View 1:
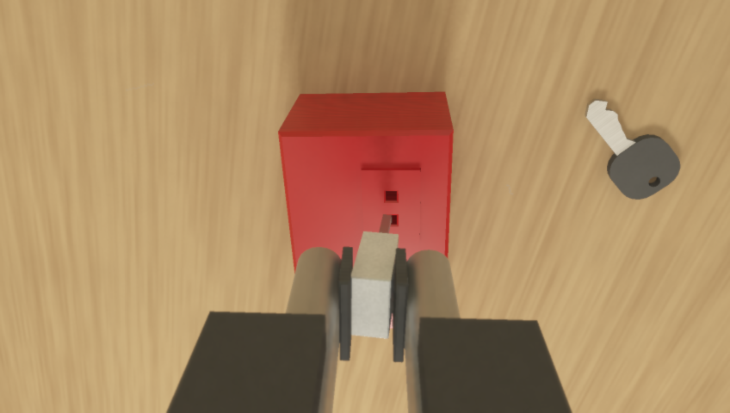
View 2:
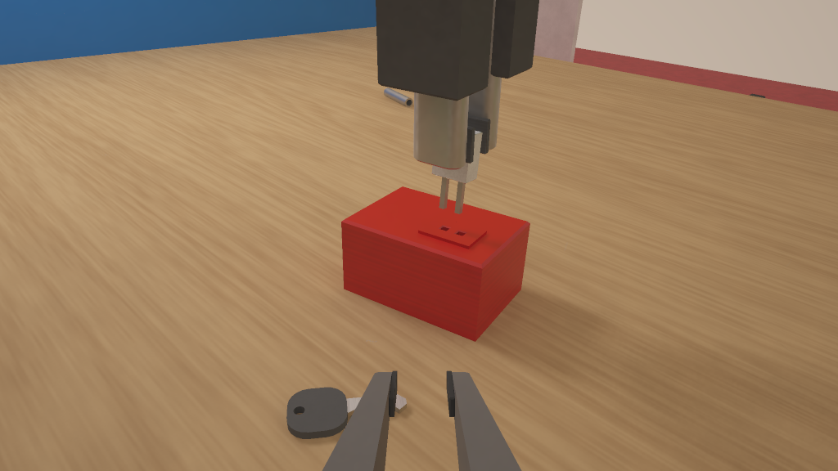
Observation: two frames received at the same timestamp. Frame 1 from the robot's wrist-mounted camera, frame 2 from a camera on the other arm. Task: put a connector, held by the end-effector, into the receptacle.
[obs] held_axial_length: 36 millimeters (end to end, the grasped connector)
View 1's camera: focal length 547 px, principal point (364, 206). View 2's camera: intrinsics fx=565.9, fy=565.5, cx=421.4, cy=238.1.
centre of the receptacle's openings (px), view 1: (391, 208)
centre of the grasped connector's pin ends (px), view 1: (386, 230)
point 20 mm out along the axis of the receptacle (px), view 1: (389, 244)
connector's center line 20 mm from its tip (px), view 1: (378, 270)
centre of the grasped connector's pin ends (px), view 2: (450, 210)
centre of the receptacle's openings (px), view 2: (452, 230)
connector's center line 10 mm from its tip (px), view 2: (452, 188)
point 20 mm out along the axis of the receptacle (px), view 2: (455, 188)
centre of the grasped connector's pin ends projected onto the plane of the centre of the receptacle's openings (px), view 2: (449, 228)
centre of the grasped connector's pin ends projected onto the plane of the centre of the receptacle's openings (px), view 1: (387, 215)
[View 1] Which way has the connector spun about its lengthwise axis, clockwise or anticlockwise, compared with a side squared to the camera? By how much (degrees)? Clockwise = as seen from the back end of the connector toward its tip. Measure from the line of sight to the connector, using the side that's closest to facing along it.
8° anticlockwise
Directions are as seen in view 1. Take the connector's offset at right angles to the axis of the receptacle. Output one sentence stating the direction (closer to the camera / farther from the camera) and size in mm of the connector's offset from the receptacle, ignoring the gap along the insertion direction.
The connector is 2 mm farther from the camera.
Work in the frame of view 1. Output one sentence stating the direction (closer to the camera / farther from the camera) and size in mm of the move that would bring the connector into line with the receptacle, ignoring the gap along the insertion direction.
Move it 2 mm closer to the camera.
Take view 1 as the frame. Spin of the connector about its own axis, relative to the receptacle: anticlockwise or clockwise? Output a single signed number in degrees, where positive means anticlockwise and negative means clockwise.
-3
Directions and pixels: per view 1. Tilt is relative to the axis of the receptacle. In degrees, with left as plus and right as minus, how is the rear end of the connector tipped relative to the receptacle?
+4°
